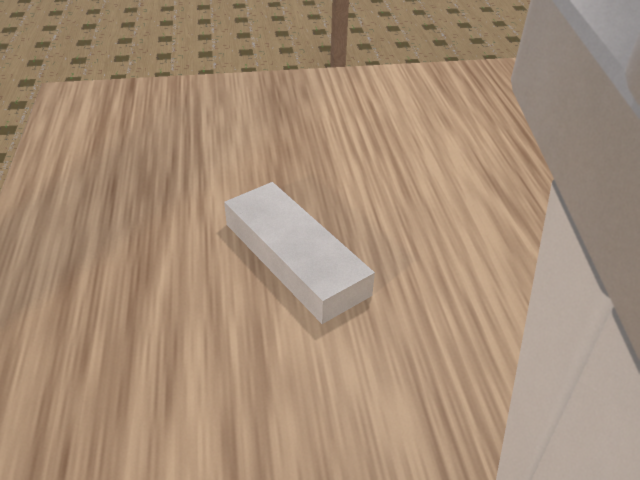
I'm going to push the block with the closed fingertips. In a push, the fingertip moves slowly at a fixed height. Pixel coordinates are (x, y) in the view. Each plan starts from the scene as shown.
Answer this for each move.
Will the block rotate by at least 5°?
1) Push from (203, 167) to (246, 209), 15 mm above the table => No.
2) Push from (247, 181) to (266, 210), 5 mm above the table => No.
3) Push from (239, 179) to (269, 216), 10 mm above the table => No.
